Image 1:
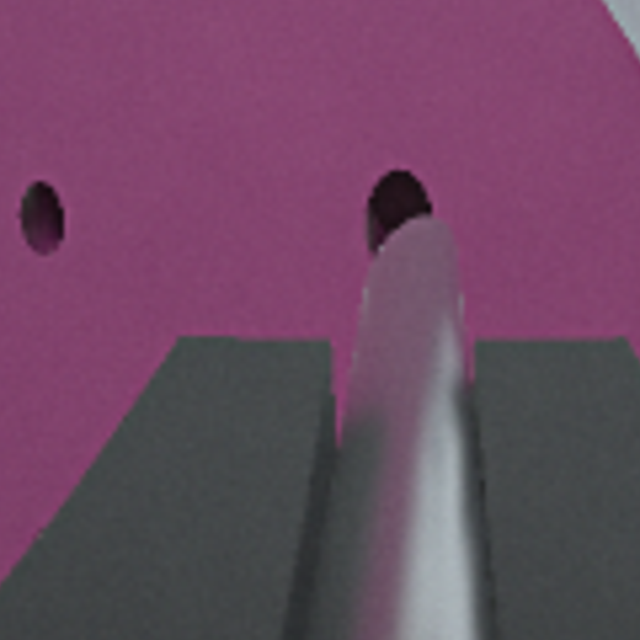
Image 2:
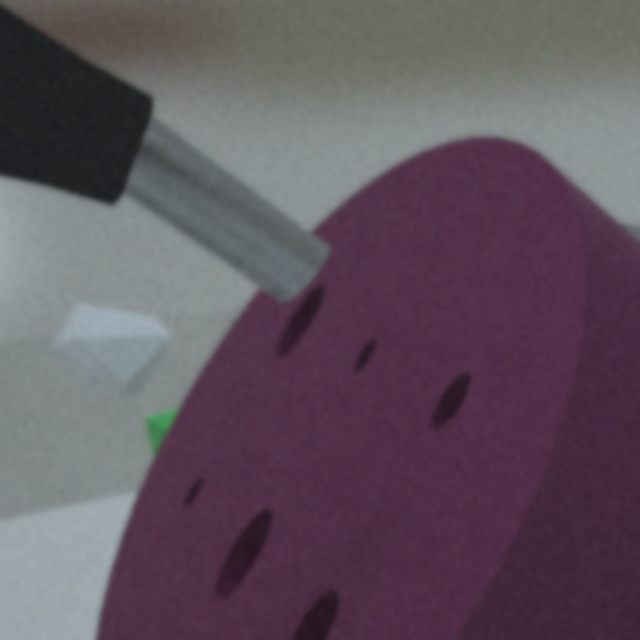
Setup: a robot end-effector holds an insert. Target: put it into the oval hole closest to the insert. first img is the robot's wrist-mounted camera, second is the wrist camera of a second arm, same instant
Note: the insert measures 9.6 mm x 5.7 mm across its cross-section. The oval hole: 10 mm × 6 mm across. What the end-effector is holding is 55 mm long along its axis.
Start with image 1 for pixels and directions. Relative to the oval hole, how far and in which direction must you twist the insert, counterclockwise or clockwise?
Twist it 21° counterclockwise.
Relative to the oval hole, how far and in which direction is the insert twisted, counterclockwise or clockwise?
It's twisted 21° clockwise.
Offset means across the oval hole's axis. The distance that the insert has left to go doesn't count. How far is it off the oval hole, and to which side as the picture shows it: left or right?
1.0 mm to the right
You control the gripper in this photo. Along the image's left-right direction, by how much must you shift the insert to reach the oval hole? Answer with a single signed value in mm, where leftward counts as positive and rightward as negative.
+1.0 mm
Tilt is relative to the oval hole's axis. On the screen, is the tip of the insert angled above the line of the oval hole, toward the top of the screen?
No
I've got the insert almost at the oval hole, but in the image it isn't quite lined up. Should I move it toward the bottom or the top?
bottom
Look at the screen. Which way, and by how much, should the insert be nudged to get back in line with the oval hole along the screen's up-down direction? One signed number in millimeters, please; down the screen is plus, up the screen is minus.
+4.1 mm
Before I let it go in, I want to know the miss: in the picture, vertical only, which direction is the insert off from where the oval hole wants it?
Up
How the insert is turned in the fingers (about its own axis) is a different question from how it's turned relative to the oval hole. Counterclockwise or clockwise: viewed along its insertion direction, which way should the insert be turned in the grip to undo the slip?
It should be turned counterclockwise in the grip.
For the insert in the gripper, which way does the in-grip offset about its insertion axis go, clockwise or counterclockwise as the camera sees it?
clockwise
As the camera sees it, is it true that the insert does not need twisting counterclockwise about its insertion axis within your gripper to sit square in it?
No
